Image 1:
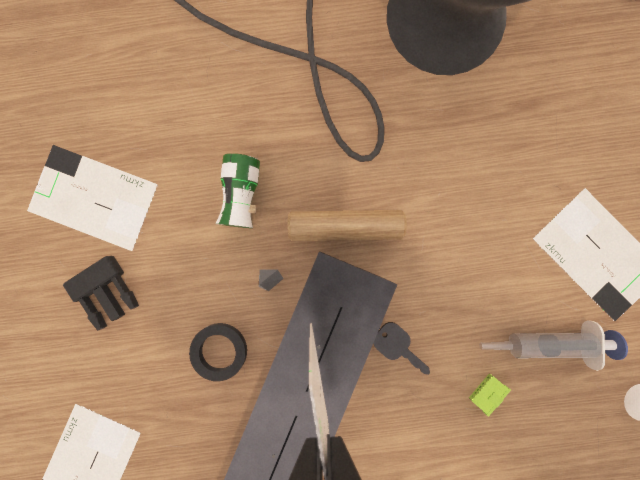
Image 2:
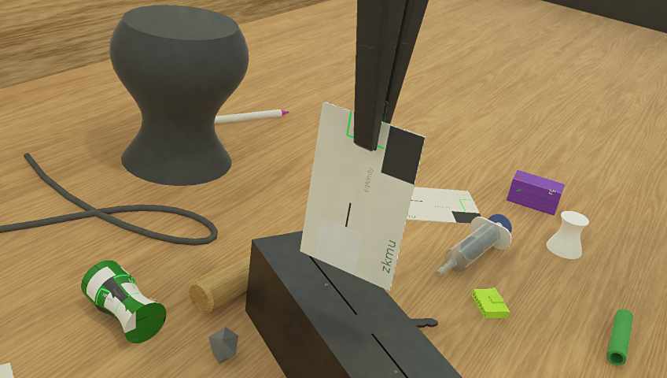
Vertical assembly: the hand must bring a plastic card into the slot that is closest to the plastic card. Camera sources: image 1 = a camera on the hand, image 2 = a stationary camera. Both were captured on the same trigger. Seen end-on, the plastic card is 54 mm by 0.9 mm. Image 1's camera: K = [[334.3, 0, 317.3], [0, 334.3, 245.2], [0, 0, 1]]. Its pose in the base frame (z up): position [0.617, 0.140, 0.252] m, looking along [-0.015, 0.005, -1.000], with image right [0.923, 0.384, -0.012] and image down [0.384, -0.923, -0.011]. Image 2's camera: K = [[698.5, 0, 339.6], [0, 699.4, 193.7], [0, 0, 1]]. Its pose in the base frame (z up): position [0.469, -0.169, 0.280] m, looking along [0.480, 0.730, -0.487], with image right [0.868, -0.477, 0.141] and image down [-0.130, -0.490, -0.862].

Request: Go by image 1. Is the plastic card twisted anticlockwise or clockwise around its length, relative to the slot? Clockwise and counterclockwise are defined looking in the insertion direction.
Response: anticlockwise

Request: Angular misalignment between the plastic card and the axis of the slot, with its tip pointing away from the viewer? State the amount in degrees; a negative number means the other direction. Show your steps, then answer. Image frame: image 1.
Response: Tip at (319, 371)
50 mm back along its center line: (321, 416)
If it were straight, that would be at (317, 417)
The difference has a component of 0.9 px toward the viewer
At about 2.52 px/mm, that's 0.9 / 2.52 = 0.4 mm
Its rear end leans asin(0.4 / 50) = 0° that way
So: 0

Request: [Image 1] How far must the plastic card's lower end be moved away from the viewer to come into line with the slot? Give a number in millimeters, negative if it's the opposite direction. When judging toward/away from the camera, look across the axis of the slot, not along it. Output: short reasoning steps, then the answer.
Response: Image 1: tip at (319, 371), slot at (324, 349)
Image 2: tip at (343, 270), slot at (332, 283)
Let g be the gap along the axis, d the offset away from image 1's camera, and s the offset to the right in image 1
s ≈ -2.9 mm
In image 1 it looks 11.8 mm out along the axis: 0.29 g + 0.96 d + 0.02 s = 11.8
In image 2 it looks 7.9 mm out along the axis: 0.8 g - 0.33 d + 0.5 s = 7.9
Solving: g = 14.9 mm, d = 7.8 mm
So: -7.8

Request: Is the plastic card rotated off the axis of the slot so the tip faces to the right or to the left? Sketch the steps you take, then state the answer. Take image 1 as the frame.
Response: Tip at (319, 371)
50 mm back along its center line: (321, 416)
If it were straight, that would be at (317, 417)
The difference has a component of 3.9 px to the right
At about 2.51 px/mm, that's 3.9 / 2.51 = 1.6 mm
Its rear end leans asin(1.6 / 50) = 2° that way, so its tip points to the left
So: left

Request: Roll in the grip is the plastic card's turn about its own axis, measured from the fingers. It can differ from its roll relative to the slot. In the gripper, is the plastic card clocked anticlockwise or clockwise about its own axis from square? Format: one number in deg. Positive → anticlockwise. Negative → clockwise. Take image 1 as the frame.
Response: 6
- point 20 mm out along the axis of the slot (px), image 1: (324, 360)
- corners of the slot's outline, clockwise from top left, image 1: (340, 308), (342, 309), (308, 390), (306, 389)
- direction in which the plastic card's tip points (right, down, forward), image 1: [-0.02, 0.02, 1.00]
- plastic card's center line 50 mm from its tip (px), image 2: (359, 186)
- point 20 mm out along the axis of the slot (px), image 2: (337, 253)
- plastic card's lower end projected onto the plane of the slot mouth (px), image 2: (339, 292)
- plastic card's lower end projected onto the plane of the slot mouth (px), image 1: (319, 362)

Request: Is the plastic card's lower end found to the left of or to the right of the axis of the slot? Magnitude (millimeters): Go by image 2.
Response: right, 5.0 mm

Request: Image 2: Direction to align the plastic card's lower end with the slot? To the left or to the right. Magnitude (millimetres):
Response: left, 5.0 mm
